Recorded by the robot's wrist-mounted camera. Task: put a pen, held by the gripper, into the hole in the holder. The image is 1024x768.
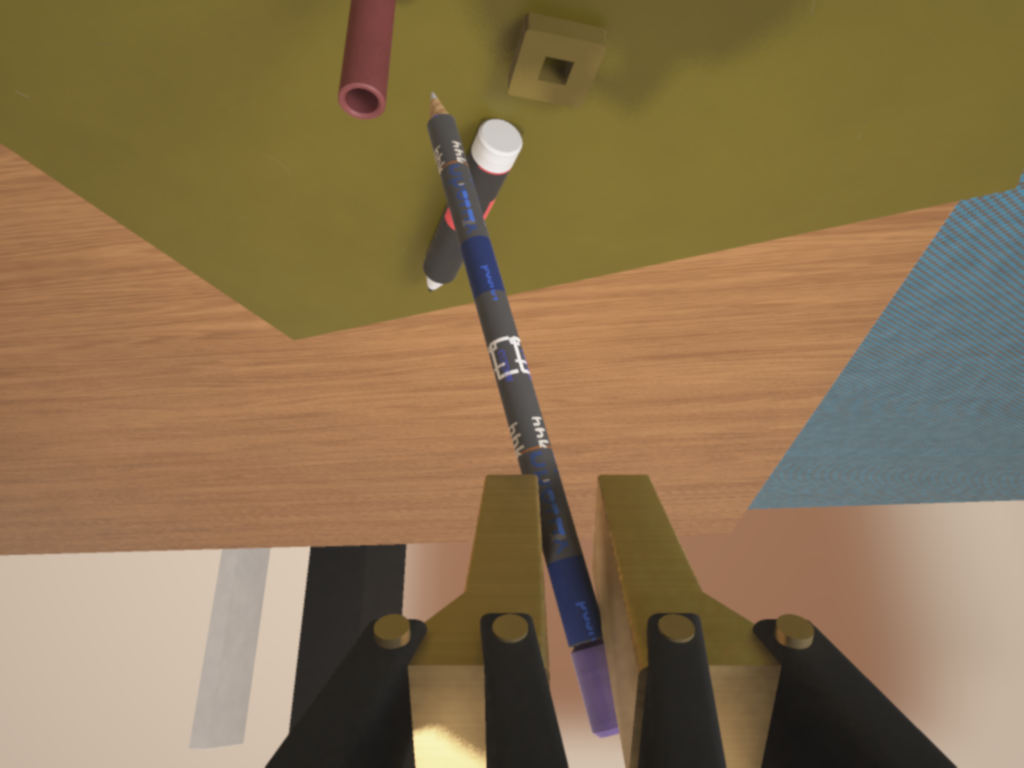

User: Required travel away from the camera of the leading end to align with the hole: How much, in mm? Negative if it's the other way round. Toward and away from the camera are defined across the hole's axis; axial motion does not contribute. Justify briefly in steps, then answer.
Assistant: Leading end at [432, 93], hole at [361, 102]
Gap along the axis ≈ 3.8 mm
Pushed straight in, it lands at [433, 82]
Its miss has a component of 32.1 px nearer to the camera
Scale that way ≈ 2.97 px/mm
Offset = 32.1 / 2.97 = 10.8 mm
So: +10.8
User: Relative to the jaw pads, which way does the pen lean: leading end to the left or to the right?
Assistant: Left
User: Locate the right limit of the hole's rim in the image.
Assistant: [378, 105]
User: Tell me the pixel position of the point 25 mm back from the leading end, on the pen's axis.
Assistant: [453, 169]
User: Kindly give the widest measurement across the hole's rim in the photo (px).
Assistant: 34
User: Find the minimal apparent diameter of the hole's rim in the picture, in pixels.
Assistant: 24
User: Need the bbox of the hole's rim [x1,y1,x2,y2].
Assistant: [345, 89, 378, 115]
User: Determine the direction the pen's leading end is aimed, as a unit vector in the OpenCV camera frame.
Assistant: [-0.25, -0.89, 0.39]
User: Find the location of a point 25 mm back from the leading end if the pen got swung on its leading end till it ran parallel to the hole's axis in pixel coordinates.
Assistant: [427, 171]
